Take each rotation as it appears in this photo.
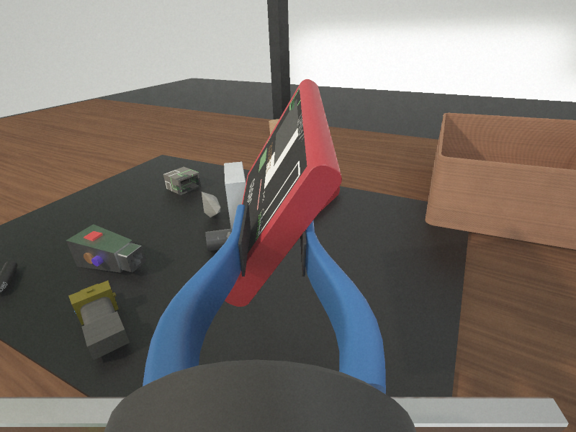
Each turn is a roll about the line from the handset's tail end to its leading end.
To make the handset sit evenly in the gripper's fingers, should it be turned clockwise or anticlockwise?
anticlockwise
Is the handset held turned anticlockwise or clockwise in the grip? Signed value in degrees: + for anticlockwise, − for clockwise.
-30
